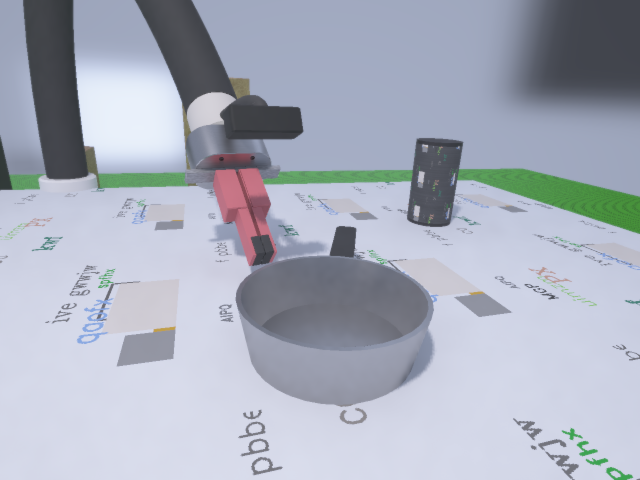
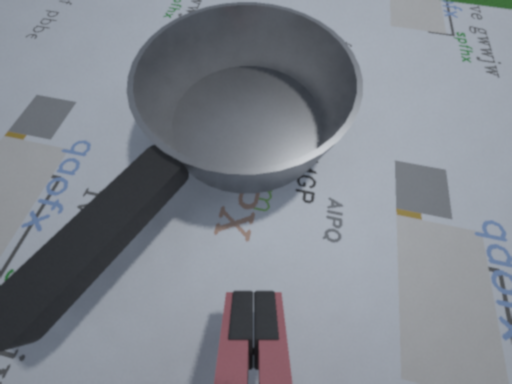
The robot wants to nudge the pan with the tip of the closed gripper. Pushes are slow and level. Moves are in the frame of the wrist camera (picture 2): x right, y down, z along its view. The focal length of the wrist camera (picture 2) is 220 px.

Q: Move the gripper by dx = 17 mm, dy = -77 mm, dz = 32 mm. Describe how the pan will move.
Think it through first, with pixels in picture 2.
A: The push goes from (253, 306) to (281, 154).
In picture 2, it goes mostly up.
The center of mass is at (241, 113). Projected to the push's height, it's at (240, 106).
The push's line passes right of the center of mass.
Pushing up, right of the center of mass, turns it counterclockwise.
Answer: It slides, and turns counterclockwise by about 10° (seen from above).
